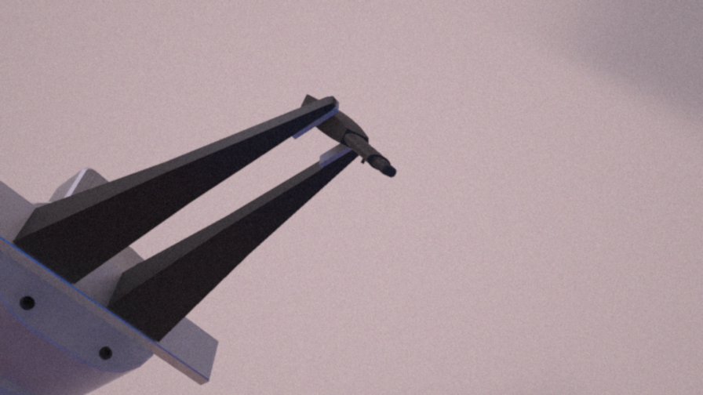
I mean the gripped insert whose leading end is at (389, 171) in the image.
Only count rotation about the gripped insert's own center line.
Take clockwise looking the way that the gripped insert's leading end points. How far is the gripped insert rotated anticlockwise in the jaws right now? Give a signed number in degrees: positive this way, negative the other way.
-21.4
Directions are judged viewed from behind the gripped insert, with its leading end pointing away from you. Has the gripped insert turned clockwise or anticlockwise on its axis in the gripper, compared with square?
clockwise
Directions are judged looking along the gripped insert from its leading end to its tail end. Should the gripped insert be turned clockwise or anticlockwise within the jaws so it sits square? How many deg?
clockwise, 21.4°
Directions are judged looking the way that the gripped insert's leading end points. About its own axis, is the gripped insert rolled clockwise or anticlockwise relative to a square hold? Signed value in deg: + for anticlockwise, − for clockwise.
-21.4
